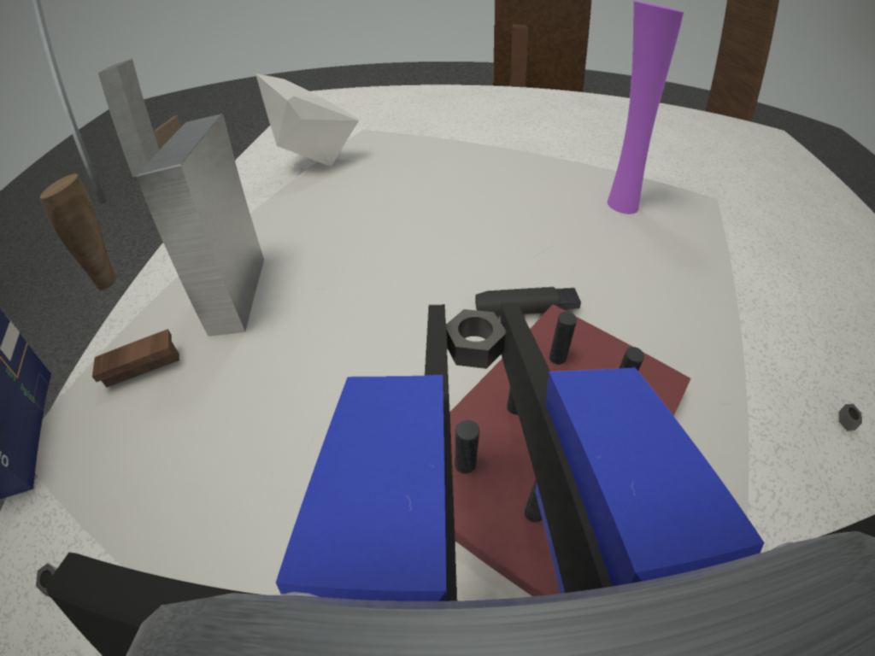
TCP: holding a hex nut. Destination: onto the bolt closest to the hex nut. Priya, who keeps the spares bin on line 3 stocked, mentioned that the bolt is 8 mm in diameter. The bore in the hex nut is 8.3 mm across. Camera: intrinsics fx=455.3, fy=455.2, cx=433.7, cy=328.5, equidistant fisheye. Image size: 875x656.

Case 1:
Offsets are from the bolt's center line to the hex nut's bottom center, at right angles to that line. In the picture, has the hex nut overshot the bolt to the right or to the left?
It has overshot to the right.

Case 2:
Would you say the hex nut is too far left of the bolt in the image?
No

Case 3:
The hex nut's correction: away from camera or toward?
Away from the camera.
